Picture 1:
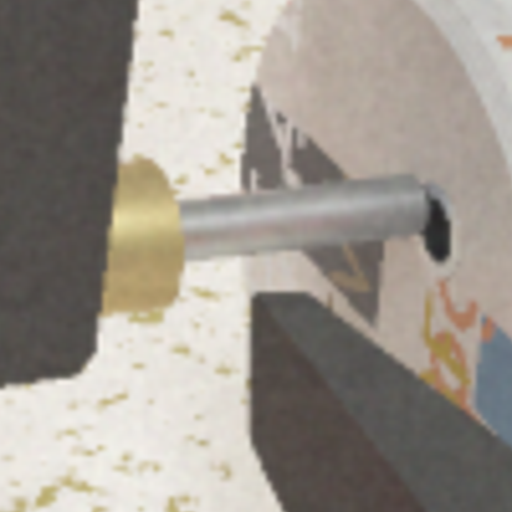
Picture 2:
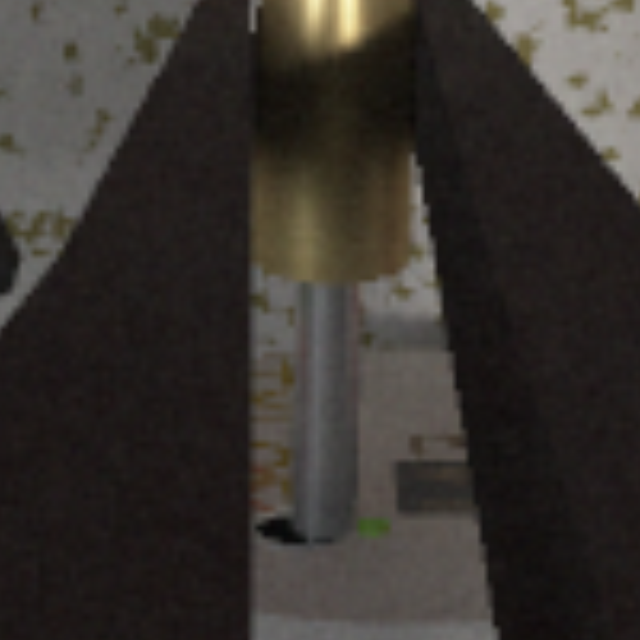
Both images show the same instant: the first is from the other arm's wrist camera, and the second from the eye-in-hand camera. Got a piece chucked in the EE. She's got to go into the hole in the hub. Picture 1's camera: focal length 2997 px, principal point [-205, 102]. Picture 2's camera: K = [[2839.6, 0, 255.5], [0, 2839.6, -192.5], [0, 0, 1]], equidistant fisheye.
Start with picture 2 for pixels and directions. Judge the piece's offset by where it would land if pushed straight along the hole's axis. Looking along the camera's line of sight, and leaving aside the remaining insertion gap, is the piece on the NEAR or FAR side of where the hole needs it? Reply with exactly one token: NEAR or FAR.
NEAR
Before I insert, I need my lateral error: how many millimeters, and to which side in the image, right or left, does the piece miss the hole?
2 mm, right
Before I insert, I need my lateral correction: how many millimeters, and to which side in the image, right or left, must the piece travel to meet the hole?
2 mm, left
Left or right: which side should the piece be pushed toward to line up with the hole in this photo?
left
